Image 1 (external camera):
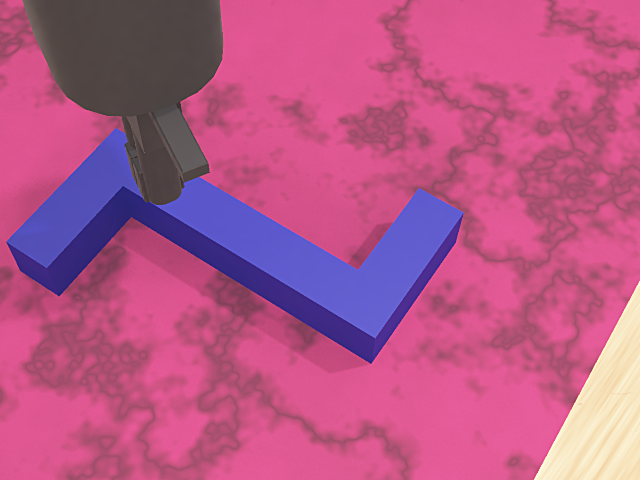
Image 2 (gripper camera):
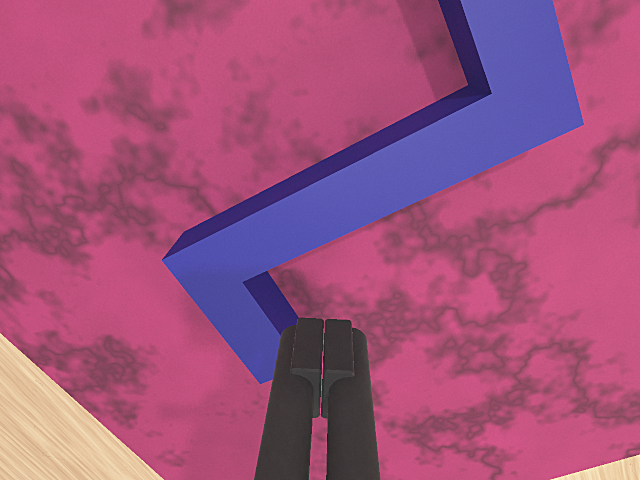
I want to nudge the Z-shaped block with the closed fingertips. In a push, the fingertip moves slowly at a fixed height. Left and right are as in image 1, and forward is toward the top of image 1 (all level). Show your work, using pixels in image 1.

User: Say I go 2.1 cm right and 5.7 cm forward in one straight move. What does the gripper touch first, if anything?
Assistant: Path of the gripper's tip: (158, 181) to (219, 69)
Height above the table: 6.9 cm to 6.9 cm
Nothing is in the way.
Answer: Nothing
